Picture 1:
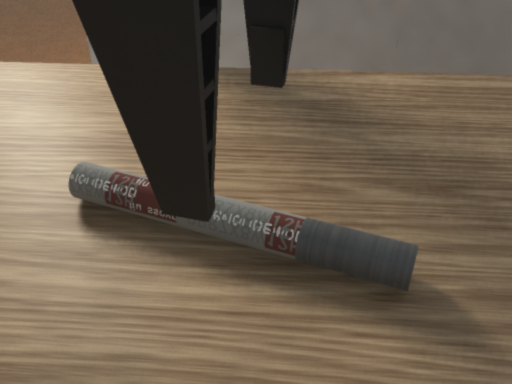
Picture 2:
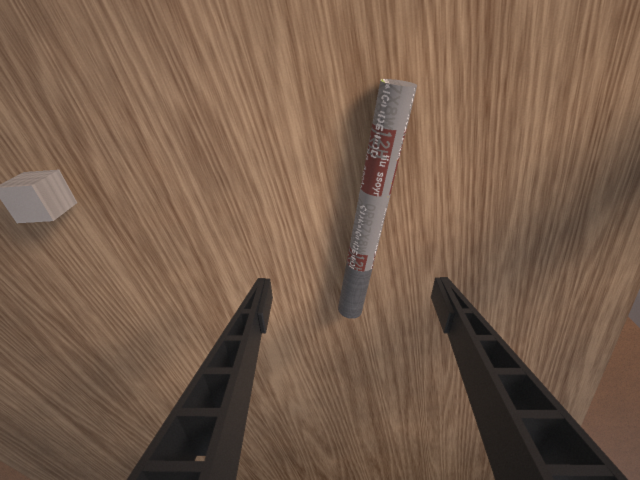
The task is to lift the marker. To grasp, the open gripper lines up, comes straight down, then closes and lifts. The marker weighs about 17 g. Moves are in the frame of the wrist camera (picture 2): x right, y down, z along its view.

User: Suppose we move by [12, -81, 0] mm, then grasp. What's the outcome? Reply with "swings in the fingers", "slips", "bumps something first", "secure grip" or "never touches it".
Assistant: secure grip
